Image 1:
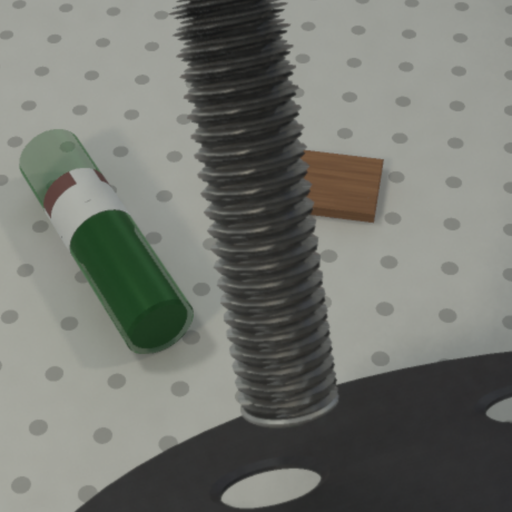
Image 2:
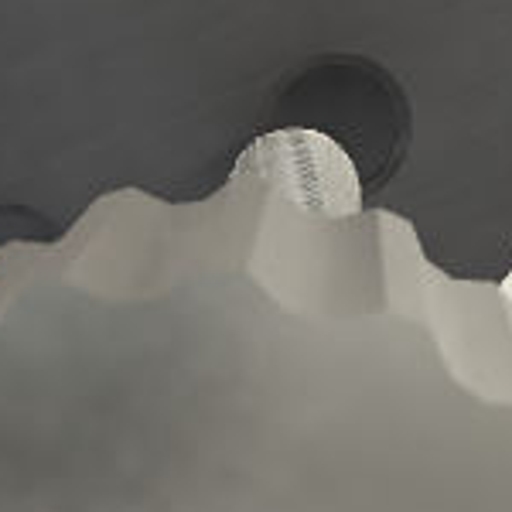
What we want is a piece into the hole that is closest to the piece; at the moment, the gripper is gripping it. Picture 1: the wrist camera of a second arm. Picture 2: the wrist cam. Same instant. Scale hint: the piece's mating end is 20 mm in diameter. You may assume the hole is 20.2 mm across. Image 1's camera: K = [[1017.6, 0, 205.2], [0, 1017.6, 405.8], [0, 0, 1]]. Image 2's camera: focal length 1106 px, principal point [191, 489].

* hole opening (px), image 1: [269, 480]
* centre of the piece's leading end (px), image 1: [289, 406]
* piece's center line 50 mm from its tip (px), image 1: [250, 151]
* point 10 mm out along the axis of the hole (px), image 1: [258, 433]
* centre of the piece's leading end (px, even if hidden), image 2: [294, 194]
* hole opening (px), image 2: [333, 133]
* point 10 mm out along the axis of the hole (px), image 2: [336, 154]
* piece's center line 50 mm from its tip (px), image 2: [273, 298]
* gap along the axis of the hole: 12.8 mm
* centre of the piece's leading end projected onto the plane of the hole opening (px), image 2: [291, 166]
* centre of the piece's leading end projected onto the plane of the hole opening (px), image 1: [302, 466]
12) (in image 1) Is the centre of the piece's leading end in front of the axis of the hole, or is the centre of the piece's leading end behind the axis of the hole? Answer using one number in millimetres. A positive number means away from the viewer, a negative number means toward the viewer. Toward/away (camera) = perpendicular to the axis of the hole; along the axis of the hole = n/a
3.8
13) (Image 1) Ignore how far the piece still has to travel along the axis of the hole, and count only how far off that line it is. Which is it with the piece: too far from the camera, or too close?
Too far from the camera, 3.8 mm.
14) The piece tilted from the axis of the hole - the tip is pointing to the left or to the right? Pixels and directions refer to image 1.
left
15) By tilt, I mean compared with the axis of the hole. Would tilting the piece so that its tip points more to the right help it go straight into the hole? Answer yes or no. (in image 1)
yes
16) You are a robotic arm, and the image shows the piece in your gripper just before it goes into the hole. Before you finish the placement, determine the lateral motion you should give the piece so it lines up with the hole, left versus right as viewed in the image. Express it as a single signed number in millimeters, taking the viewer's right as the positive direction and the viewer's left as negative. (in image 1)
-7.1 mm
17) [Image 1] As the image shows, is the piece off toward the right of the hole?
Yes
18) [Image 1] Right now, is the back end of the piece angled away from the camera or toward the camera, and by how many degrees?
Toward the camera, 7 degrees
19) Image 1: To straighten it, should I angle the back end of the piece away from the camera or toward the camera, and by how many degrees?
Away from the camera, 7 degrees
